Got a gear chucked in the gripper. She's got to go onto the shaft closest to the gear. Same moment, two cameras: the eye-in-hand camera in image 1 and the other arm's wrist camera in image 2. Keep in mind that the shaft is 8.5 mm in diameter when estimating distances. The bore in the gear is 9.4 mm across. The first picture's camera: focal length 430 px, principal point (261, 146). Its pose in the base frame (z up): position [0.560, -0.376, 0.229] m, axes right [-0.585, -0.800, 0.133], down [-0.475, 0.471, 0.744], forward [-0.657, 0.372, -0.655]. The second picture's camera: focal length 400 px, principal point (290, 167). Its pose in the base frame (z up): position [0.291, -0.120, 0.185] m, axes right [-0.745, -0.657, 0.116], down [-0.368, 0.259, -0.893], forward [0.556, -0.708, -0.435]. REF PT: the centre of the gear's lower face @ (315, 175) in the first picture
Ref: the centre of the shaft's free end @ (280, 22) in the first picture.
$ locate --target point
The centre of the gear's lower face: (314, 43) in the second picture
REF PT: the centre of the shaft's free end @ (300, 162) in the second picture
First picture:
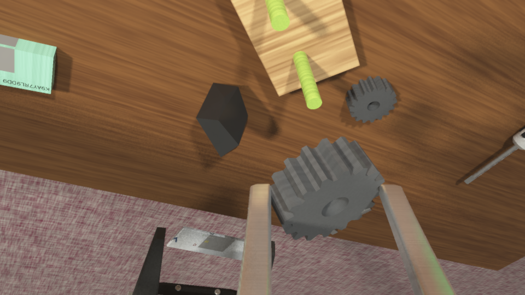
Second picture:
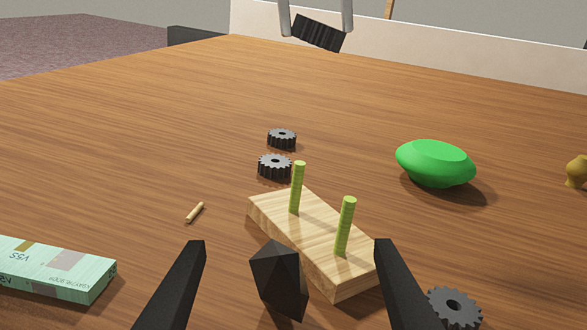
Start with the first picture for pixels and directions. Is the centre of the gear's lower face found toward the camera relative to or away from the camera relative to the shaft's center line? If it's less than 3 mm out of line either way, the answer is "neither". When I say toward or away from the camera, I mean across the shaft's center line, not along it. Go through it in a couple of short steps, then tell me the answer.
The first picture: leading end at (315, 175), shaft at (280, 22)
The second picture: leading end at (314, 43), shaft at (300, 162)
Let g be the gap along the axis, d the offset away from the first picture's camera, and s the offset to the right in the first picture
s ≈ -2.8 mm
In the first picture it looks 49.3 mm out along the axis: 0.56 g + 0.83 d + 0.01 s = 49.3
In the second picture it looks 77.4 mm out along the axis: 0.91 g - 0.36 d + 0.23 s = 77.4
Solving: g = 86.3 mm, d = 1.2 mm
Answer: neither
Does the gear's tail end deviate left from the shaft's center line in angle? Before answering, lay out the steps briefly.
Leading end at (315, 175)
10 mm back along its center line: (330, 198)
If it were straight, that would be at (322, 200)
The difference has a component of 7.7 px right
At about 3.23 px/mm, that's 7.7 / 3.23 = 2.4 mm
Its tail end leans asin(2.4 / 10) = 14° that way, so its leading end points left
Answer: No
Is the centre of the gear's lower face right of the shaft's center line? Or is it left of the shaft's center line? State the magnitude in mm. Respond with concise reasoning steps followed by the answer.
Leading end at (315, 175), shaft at (280, 22)
Gap along the axis ≈ 86.6 mm
Pushed straight on, it lands at (275, 26)
Its miss has a component of 6.3 px left
Scale that way ≈ 2.2 px/mm
Offset = 6.3 / 2.2 = 2.9 mm
Answer: Left, 2.9 mm
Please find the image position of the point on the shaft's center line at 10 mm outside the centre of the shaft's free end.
(284, 35)
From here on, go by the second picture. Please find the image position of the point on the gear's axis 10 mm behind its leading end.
(319, 28)
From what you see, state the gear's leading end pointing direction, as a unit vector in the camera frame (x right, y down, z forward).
[-0.35, 0.87, 0.35]
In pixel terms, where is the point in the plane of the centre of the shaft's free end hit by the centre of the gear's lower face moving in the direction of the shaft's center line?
(297, 163)
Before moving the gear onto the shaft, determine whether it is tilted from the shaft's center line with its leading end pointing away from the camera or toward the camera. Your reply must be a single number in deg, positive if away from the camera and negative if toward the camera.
-5
